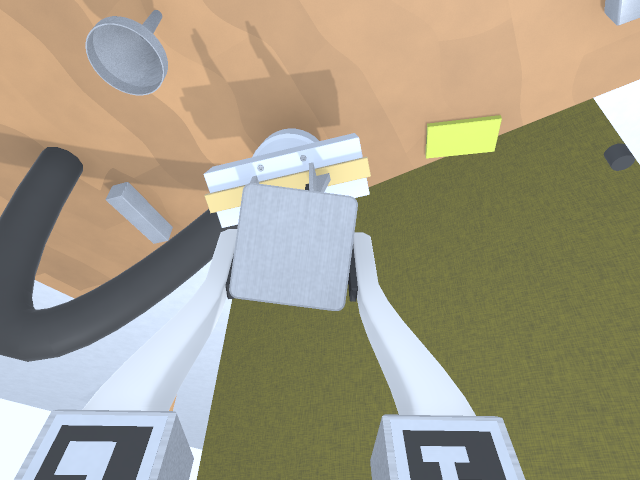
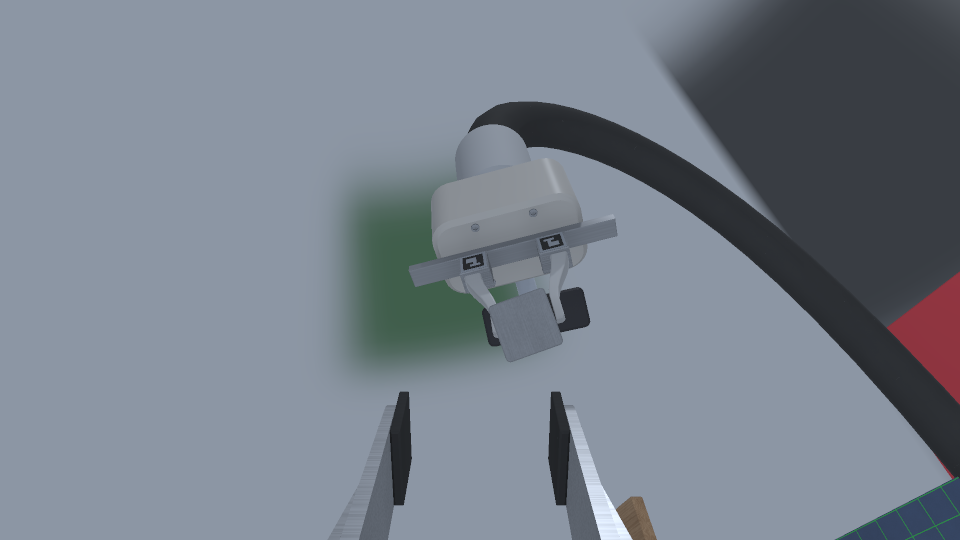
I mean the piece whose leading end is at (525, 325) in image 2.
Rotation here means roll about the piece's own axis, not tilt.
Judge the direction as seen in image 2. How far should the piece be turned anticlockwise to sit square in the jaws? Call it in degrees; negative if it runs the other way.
-6.0
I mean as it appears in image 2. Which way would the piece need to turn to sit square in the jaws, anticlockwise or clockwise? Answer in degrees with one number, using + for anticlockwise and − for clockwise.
-6.0
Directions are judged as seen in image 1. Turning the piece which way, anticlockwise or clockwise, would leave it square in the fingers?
Anticlockwise
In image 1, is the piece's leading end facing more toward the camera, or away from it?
Away
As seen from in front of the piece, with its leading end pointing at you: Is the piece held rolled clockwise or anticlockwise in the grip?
Anticlockwise
